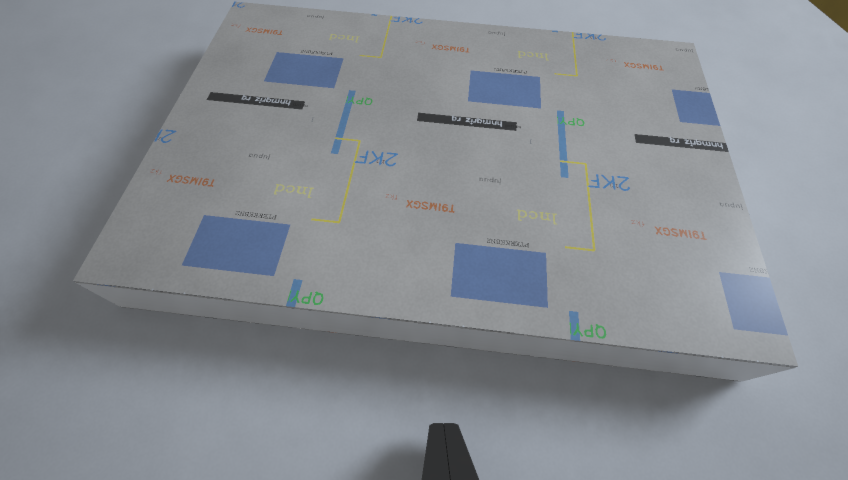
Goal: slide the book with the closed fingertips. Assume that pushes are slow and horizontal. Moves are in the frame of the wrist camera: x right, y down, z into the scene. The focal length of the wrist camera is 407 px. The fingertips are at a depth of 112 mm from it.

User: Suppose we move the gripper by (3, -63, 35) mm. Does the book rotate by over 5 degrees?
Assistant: No.
